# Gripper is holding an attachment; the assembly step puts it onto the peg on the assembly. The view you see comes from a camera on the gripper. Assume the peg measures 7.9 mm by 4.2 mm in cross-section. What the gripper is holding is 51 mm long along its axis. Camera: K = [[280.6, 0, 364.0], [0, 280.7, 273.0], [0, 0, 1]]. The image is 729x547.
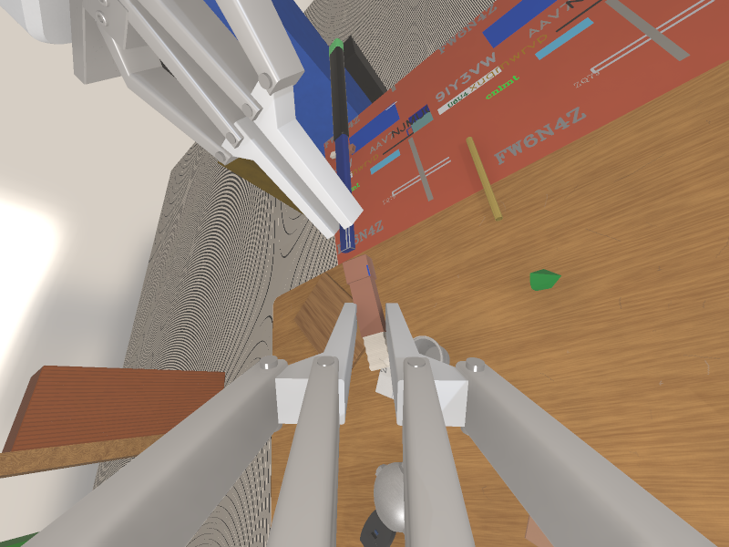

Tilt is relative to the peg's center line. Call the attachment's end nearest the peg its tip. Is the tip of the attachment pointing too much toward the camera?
No
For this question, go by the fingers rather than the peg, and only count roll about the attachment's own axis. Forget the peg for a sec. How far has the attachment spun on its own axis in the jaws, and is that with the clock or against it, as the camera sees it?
21 degrees against the clock
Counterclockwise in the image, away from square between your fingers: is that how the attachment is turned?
Yes
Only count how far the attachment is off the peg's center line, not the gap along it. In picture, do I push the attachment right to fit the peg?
No
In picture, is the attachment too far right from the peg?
Yes
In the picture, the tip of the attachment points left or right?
left
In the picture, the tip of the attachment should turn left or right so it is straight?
right
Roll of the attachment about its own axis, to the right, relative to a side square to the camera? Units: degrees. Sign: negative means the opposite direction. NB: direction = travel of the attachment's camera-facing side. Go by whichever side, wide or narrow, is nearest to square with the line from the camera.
-19
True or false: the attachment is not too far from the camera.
False
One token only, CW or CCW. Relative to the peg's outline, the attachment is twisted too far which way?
CW
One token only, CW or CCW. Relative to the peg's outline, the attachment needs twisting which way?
CCW
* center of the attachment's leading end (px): (357, 260)
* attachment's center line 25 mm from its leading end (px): (368, 309)
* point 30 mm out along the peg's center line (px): (351, 312)
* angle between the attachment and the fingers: 61 deg
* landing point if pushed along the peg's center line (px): (356, 252)
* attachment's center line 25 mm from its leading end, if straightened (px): (360, 311)
